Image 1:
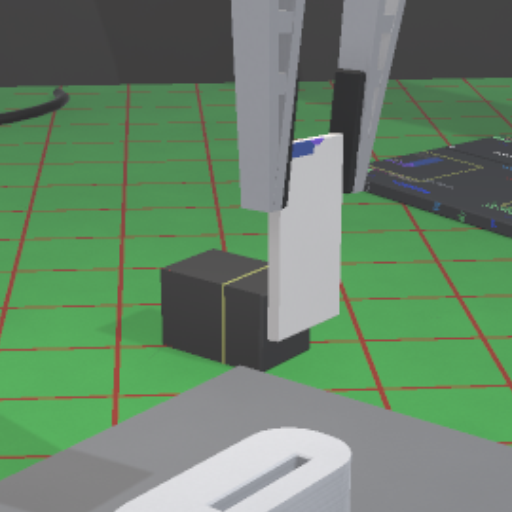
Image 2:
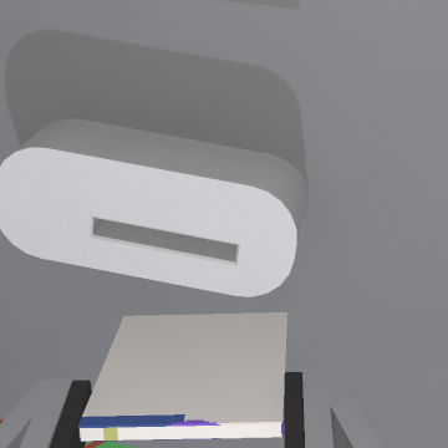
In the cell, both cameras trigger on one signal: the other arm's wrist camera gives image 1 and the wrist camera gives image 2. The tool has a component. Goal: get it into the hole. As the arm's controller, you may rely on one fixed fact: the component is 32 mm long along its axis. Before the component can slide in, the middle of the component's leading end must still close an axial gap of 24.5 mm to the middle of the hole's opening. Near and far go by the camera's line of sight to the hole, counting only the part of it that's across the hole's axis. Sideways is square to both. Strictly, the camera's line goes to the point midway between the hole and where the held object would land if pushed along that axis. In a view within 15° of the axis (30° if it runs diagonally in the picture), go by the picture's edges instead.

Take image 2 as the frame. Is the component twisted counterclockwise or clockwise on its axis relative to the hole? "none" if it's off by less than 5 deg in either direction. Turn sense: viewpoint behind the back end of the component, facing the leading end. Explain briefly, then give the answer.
Across its leading end, its midline runs from (124, 321) to (287, 318)
Matched to the hole, that would run from (124, 308) to (287, 331)
So it's rolled about 10° counterclockwise
Answer: Counterclockwise
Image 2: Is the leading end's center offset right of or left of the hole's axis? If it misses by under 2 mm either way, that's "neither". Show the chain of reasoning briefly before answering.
Leading end at (206, 320), hole at (163, 240)
Gap along the axis ≈ 24.5 mm
Pushed straight in, it lands at (237, 252)
Its miss has a component of 70.2 px right
Scale that way ≈ 5.92 px/mm
Offset = 70.2 / 5.92 = 11.9 mm
Answer: Right
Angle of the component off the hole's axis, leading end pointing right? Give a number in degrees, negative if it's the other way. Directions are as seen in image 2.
-4
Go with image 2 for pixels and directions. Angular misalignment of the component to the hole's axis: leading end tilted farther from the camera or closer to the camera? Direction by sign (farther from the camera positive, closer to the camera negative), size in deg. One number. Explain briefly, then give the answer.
If it were straight, the component would be seen about 31° from end-on
It's seen about 25° from end-on
Its back end leans 31 - 25 = 6° closer to the camera, so its leading end points farther from the camera
Answer: 6
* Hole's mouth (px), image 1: (261, 480)
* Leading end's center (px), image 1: (304, 327)
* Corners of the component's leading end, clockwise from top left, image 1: (267, 340), (328, 314), (339, 315), (278, 342)
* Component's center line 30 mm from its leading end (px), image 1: (307, 151)
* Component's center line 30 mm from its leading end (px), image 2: (182, 423)
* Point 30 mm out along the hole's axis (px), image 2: (110, 324)
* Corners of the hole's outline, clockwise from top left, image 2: (92, 218), (237, 246), (234, 263), (91, 235)
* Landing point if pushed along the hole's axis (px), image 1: (302, 454)
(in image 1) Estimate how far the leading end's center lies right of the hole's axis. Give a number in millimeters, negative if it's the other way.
7.2
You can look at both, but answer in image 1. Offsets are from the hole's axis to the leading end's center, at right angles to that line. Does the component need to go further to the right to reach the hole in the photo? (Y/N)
N
